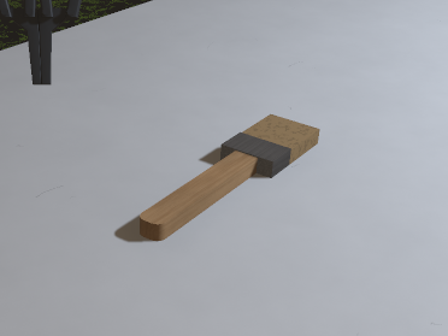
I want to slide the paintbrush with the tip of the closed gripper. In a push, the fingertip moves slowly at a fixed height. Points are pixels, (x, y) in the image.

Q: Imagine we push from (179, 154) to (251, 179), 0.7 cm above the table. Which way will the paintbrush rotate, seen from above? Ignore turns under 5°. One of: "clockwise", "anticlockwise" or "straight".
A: anticlockwise
